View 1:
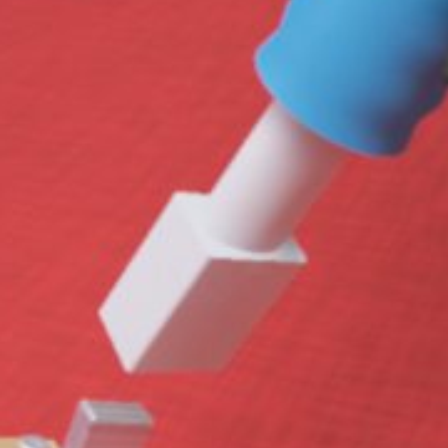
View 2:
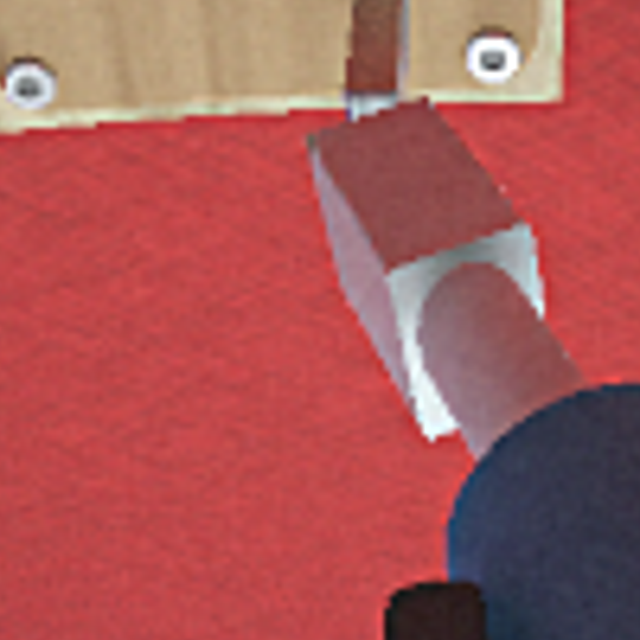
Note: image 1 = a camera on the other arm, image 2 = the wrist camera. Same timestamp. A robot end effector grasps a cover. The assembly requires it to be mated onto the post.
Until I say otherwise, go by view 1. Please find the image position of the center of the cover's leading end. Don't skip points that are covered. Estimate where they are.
(161, 341)
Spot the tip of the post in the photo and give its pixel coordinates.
(118, 409)
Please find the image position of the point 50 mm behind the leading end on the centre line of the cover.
(352, 72)
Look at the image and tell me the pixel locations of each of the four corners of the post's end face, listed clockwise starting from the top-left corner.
(81, 399), (141, 402), (154, 419), (93, 416)
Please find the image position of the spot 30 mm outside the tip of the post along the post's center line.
(184, 228)
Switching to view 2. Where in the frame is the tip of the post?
(372, 140)
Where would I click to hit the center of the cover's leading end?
(383, 193)
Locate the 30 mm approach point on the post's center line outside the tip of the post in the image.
(358, 325)
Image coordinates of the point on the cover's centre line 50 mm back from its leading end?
(615, 552)
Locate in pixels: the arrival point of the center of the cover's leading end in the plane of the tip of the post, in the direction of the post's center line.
(388, 123)
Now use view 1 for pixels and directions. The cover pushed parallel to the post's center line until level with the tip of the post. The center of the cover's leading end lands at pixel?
(133, 415)
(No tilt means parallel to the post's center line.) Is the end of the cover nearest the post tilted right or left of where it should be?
left
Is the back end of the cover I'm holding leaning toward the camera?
Yes.
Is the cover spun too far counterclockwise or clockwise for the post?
Counterclockwise
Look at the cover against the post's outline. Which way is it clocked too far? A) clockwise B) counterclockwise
B
